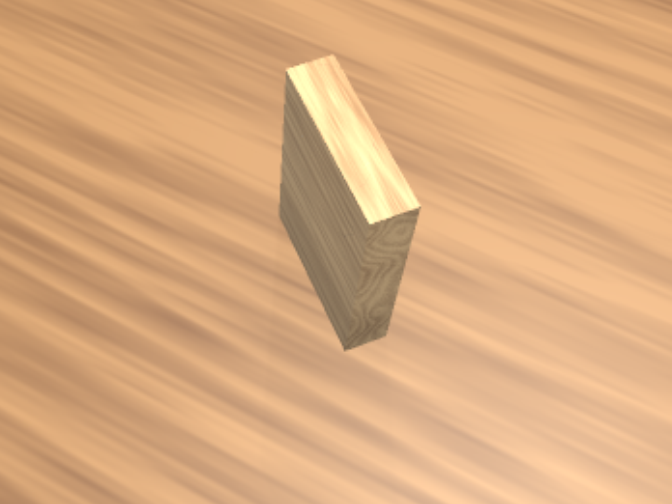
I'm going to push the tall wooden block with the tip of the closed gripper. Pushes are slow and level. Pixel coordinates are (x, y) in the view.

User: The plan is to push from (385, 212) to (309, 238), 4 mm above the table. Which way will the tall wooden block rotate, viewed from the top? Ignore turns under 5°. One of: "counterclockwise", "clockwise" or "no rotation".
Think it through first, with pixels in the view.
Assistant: In the view, it goes mostly left.
The center of mass is at (339, 211). Projected to the push's height, it's at (331, 268).
The push's line passes above the center of mass.
Pushing left, above the center of mass, turns it counterclockwise.
Answer: counterclockwise
